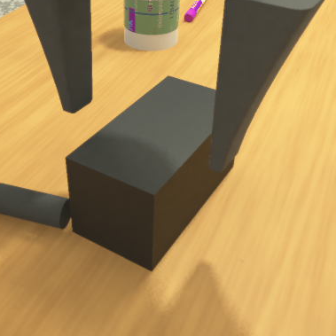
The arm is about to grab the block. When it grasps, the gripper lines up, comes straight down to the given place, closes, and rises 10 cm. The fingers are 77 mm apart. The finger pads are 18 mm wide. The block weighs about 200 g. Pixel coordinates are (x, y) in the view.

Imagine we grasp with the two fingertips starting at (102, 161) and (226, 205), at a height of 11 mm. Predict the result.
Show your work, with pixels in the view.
Way in: clear.
The fingers overlap it by 38 mm from their tips.
Width at the pads: 49 mm
Once gripped, the pads press on it head-on.
Weight: about 200 g
Center of mass: (160, 162), 0 mm horizontally from the middle of where it's gripped
The pads can hold that.
Answer: It's held firmly, and lifts cleanly.
